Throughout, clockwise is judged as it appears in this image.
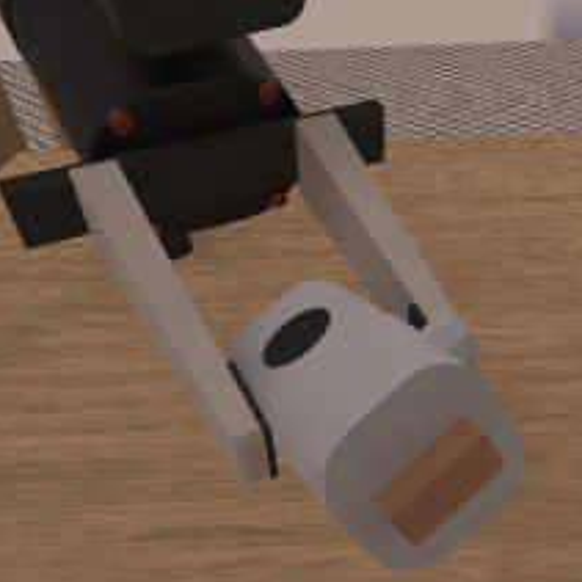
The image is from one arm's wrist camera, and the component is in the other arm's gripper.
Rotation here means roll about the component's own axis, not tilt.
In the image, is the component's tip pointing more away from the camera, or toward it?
Toward
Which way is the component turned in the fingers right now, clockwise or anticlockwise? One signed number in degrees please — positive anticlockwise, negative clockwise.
+24
